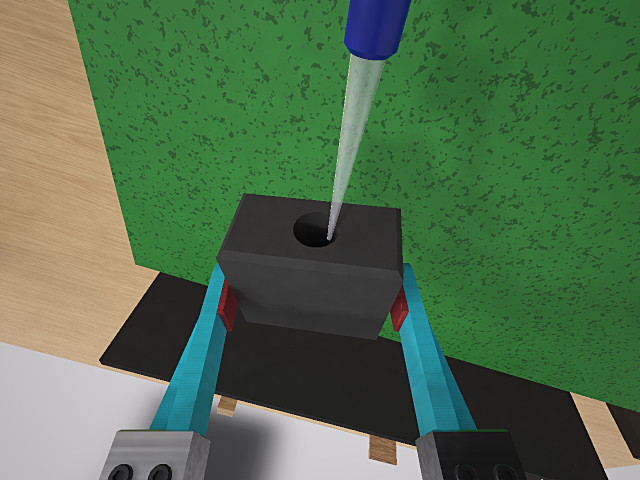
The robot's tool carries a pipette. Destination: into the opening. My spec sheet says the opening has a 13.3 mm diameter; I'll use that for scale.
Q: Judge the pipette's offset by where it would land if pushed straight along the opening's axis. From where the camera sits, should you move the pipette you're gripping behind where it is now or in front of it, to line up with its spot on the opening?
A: Behind

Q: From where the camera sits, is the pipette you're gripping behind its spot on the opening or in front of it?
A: In front

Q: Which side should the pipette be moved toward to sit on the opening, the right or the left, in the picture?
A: left

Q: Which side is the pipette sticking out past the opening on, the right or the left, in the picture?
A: right

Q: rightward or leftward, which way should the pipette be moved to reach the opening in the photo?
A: leftward

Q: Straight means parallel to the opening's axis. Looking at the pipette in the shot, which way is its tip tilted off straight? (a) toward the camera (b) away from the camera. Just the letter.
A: a

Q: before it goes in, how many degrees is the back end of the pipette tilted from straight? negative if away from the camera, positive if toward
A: -4°

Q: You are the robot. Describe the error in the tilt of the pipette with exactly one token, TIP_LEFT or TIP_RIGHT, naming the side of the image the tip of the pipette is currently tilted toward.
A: TIP_LEFT

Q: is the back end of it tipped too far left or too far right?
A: right

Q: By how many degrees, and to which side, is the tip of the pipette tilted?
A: 6° to the left
